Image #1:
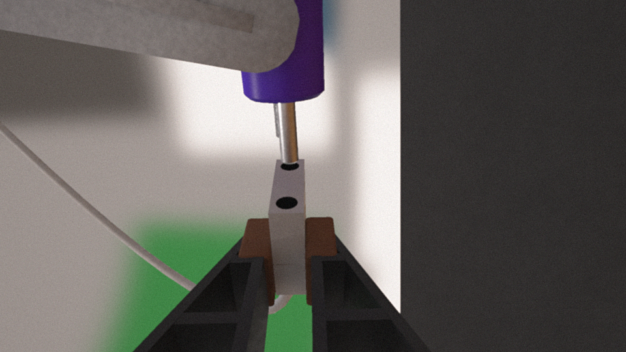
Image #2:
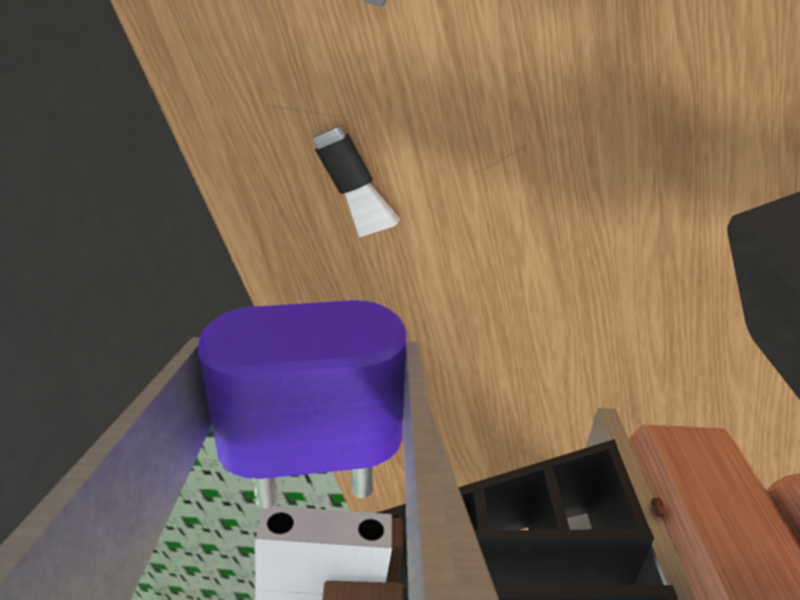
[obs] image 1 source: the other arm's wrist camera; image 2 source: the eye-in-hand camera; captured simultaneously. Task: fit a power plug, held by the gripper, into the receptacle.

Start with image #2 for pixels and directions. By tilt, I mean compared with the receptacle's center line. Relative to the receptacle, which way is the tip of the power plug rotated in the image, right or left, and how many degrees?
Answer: Right, 6 degrees
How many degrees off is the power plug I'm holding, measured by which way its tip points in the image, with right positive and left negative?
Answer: 6°
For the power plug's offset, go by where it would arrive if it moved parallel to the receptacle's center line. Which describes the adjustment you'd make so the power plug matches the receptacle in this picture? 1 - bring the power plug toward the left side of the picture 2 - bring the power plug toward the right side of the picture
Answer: 2
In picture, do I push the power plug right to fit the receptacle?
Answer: Yes
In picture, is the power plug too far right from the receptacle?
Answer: No
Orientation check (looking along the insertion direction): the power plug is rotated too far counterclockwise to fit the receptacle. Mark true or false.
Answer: True
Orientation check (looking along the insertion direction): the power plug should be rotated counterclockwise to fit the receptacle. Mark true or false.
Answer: False
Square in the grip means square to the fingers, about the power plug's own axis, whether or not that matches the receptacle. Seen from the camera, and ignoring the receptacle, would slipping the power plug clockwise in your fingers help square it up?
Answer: Yes
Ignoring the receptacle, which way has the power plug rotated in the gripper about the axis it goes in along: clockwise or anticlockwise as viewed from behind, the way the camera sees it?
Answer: anticlockwise
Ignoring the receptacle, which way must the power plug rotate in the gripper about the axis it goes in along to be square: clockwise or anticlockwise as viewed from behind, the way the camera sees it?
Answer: clockwise
